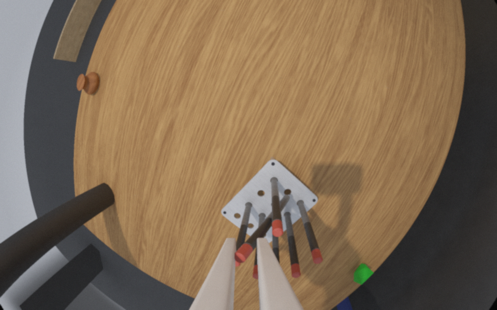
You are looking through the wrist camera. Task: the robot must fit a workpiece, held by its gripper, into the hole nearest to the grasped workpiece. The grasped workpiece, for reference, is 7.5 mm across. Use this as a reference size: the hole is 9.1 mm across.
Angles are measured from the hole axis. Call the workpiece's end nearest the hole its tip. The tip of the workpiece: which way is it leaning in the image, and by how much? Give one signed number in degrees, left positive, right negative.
-16°

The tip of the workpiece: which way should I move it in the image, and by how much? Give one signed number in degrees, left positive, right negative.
16°

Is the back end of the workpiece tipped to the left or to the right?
left

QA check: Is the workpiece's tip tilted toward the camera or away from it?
The tip is tilted 12° away from the camera.

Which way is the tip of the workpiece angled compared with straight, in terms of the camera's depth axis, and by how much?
Away from the camera, 12°

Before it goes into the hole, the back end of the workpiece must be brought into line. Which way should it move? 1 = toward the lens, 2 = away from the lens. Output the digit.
2
